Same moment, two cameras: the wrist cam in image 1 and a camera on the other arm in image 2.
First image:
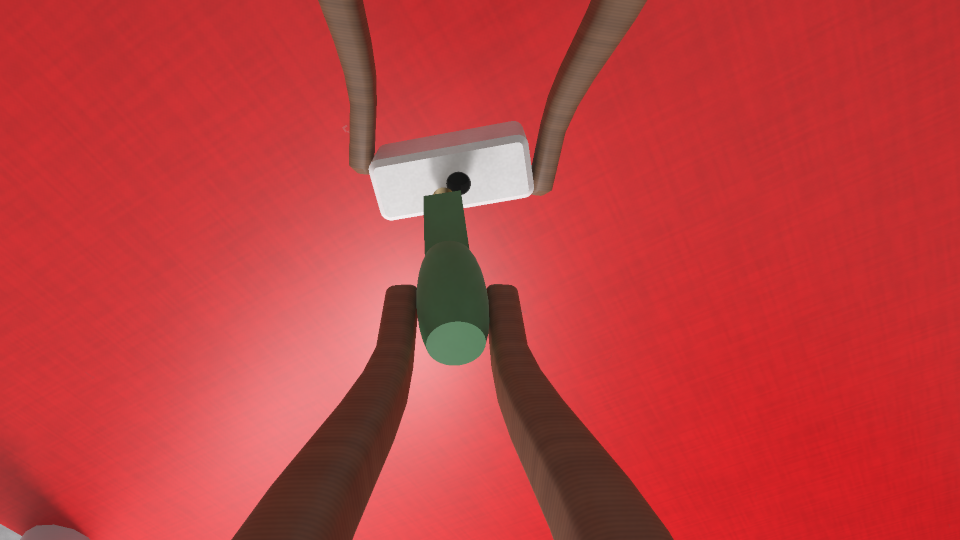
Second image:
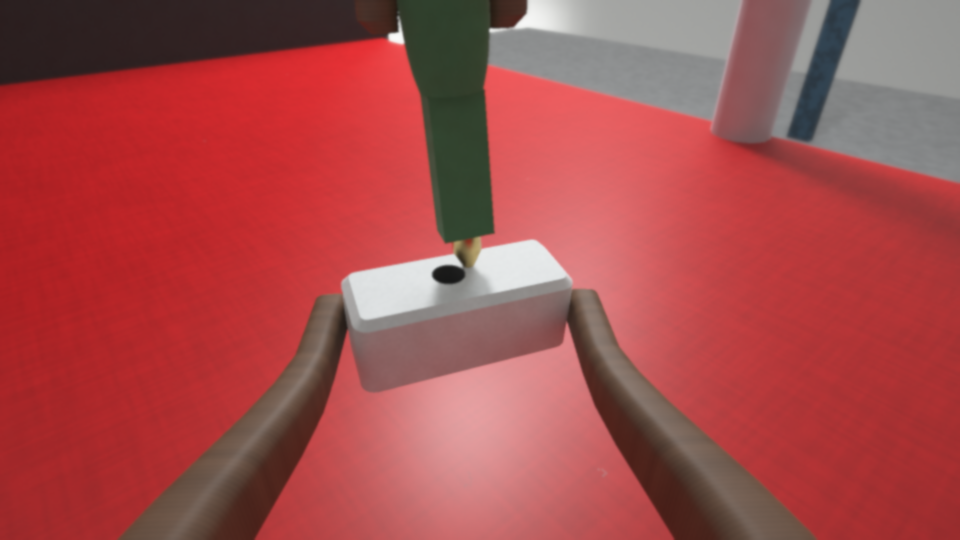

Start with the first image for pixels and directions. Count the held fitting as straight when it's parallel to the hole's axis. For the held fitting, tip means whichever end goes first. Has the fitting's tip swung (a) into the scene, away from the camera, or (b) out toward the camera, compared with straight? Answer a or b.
b
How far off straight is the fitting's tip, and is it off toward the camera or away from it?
6°, toward the camera
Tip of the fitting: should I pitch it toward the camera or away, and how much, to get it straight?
Away, 6°
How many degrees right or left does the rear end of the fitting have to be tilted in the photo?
5° left.
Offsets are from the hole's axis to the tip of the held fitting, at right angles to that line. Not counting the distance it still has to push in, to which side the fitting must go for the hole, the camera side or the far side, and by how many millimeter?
To the camera side, 2.4 mm.
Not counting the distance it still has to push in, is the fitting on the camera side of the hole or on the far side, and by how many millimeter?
On the far side, 2.4 mm.
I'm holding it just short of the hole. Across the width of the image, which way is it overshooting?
To the left.
